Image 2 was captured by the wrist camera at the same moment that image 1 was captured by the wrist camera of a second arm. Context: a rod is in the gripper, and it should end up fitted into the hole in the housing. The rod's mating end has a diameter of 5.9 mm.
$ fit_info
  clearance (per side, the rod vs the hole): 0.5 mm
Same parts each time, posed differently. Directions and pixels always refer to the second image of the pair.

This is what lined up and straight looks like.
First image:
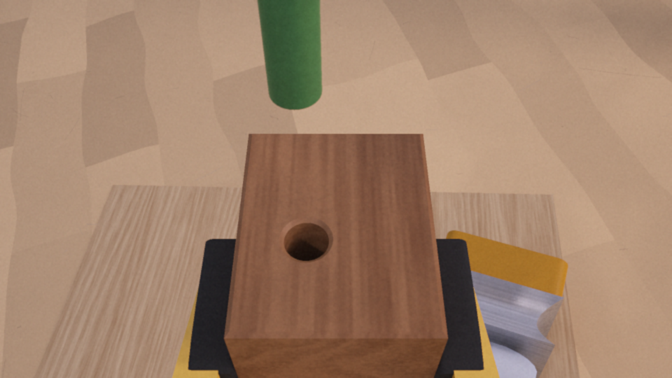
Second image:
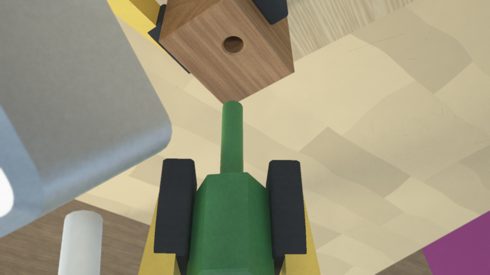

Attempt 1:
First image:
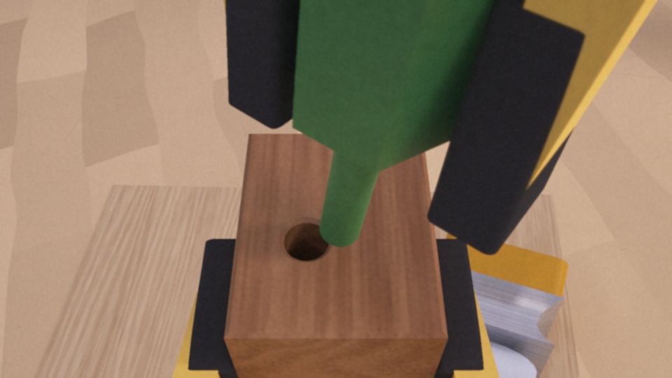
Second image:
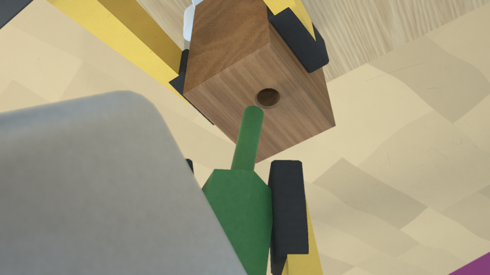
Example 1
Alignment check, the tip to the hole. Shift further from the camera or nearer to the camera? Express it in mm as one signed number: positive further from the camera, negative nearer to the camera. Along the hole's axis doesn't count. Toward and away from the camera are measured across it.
-2
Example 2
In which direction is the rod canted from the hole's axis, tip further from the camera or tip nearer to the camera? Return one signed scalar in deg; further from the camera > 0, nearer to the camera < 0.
3
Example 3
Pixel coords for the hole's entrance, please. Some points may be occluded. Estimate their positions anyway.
(268, 98)
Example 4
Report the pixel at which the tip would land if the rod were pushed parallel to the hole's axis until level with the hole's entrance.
(253, 105)
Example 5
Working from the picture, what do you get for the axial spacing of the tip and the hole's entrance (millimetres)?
3

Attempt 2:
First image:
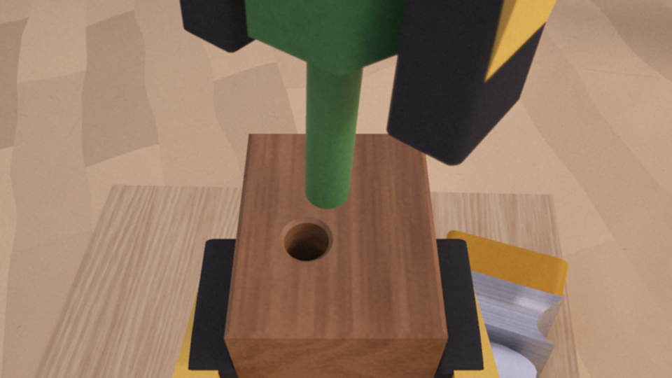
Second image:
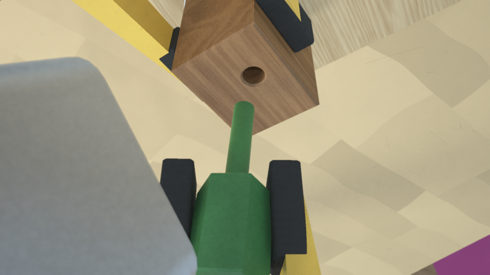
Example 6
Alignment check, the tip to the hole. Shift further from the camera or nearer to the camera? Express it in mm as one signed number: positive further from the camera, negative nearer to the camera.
-2
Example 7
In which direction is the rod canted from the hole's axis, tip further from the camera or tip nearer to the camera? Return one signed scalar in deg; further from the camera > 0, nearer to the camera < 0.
0
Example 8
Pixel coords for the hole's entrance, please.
(253, 76)
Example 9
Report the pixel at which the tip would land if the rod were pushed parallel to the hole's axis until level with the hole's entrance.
(245, 81)
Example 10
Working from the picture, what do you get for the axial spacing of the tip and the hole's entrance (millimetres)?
11

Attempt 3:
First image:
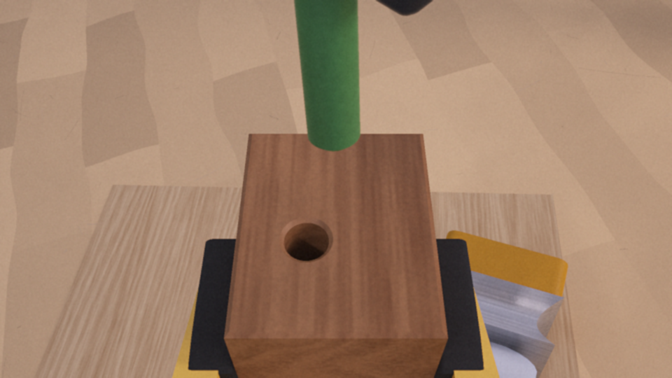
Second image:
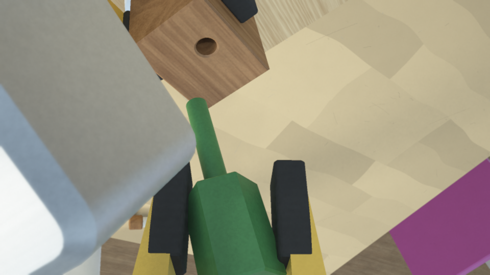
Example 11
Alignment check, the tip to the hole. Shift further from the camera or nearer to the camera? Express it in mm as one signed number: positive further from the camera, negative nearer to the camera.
0
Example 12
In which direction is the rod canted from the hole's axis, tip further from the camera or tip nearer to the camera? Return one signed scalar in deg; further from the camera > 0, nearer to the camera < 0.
-5
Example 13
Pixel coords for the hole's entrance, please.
(206, 47)
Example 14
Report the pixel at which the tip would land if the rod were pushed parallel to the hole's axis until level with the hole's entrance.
(189, 48)
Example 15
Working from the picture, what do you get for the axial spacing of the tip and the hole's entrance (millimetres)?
26

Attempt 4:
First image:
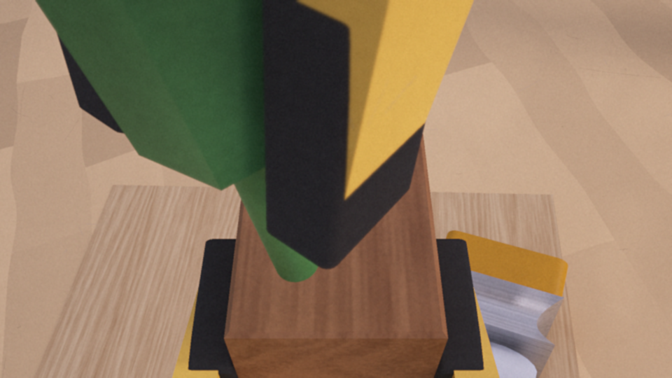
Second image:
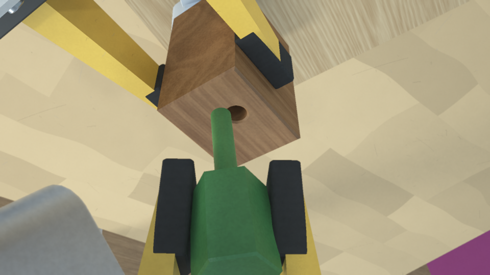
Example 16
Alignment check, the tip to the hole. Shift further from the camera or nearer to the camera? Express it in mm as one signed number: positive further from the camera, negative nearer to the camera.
7
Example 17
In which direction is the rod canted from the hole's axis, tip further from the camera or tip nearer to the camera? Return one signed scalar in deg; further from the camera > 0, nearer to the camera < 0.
7
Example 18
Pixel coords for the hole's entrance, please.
(236, 114)
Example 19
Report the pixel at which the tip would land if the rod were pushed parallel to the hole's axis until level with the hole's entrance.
(221, 97)
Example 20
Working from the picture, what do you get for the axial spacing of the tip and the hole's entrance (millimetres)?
7
